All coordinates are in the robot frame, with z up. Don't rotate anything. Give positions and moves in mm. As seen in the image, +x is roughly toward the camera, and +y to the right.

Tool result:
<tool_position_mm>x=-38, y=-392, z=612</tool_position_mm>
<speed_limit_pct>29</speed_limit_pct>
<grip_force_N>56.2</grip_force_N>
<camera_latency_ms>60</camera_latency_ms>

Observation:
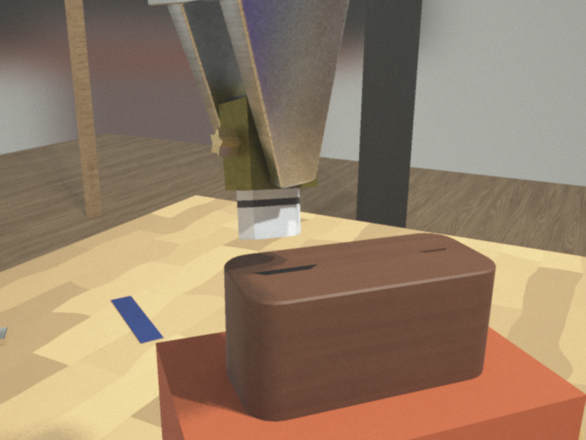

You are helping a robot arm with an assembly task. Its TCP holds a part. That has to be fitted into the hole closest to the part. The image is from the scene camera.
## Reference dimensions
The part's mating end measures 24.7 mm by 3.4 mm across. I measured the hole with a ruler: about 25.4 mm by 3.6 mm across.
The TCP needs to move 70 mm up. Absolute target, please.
x=-38, y=-392, z=682
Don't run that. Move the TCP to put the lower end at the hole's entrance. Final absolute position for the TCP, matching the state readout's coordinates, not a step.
x=-38, y=-387, z=600
